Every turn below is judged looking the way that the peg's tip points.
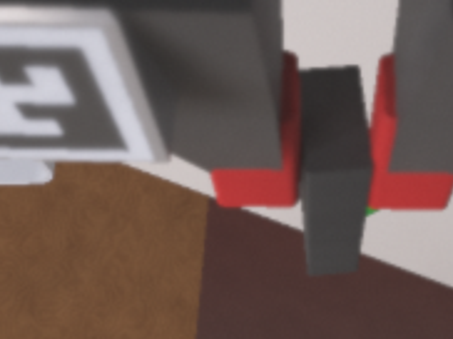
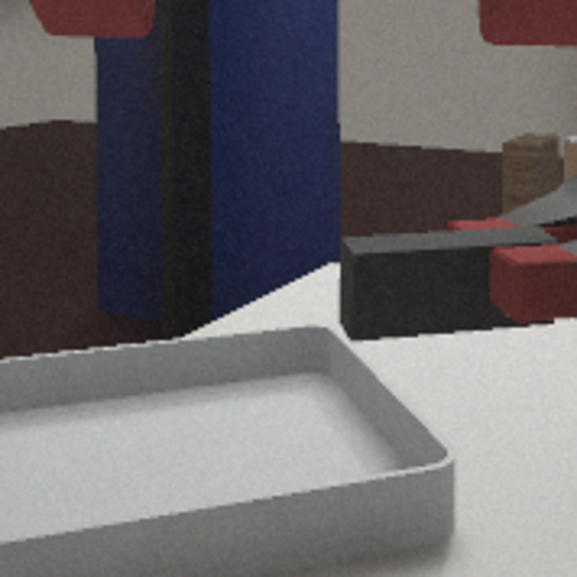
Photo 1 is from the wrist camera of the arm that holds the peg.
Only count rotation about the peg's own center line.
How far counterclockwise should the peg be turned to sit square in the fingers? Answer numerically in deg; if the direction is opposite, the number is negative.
-7
